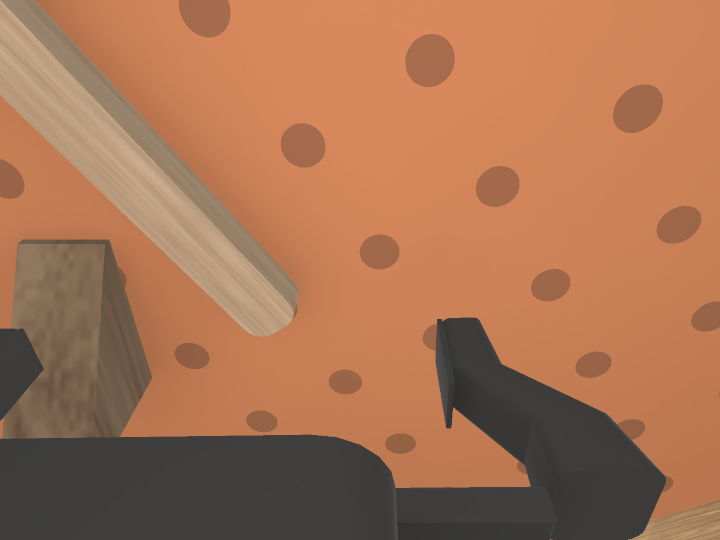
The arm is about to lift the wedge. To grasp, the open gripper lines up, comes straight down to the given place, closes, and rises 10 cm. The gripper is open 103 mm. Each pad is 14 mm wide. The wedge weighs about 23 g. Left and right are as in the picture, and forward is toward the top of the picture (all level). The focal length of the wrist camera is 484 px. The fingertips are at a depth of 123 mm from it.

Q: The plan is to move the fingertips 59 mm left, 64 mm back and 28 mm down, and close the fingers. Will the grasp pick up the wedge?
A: No.

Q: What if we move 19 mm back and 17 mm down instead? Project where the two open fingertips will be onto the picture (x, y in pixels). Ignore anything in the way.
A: [88, 360] and [424, 353]

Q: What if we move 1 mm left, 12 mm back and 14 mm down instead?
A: [74, 349] and [424, 342]

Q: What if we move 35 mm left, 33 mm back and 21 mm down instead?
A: [3, 383] and [311, 377]
